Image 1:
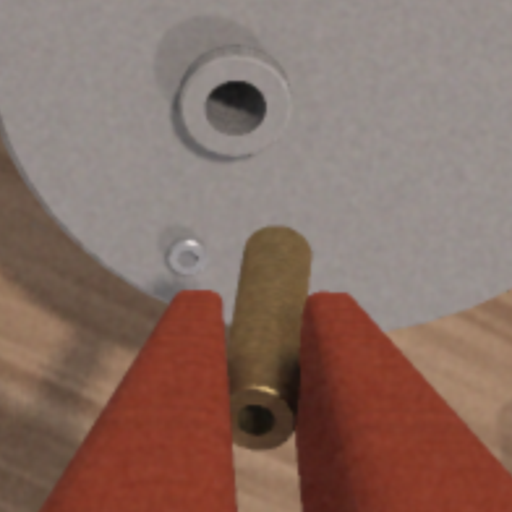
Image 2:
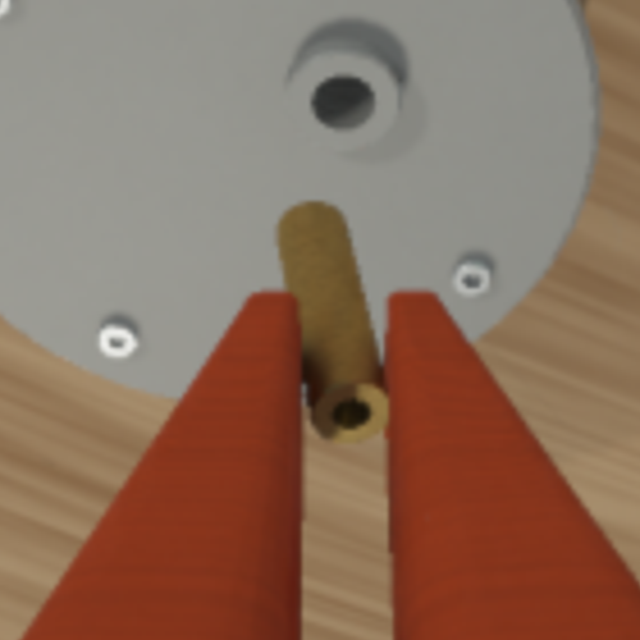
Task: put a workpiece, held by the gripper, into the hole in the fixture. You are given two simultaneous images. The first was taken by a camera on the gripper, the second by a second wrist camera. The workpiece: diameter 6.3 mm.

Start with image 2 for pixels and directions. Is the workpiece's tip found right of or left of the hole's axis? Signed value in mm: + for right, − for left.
-3

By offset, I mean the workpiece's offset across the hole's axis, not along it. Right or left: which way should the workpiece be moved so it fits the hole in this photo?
right

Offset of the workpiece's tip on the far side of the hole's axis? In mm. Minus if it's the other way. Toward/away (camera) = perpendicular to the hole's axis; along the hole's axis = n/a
-2

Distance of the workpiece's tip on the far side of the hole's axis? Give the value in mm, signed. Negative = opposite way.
-2

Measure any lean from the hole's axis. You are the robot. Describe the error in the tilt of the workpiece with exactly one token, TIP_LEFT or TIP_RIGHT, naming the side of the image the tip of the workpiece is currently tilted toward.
TIP_LEFT

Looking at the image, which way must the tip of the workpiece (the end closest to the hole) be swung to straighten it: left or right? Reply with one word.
right

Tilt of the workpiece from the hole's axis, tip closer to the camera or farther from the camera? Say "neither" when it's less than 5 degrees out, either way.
neither
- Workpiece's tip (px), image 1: (277,254)
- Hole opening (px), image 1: (235,108)
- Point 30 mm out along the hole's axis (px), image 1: (248,259)
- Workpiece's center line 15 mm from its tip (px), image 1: (265,350)
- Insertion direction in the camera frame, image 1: [0.00, -0.46, 0.89]
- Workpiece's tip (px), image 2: (311,231)
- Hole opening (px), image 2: (343,103)
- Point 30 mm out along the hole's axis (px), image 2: (346,281)
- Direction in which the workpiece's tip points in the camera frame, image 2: [-0.16, -0.40, 0.90]
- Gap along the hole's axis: 26 mm
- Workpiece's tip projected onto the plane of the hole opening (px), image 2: (314,84)
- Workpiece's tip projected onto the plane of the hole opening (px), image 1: (262,127)

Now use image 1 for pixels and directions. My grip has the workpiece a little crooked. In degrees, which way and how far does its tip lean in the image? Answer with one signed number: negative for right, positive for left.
-8°
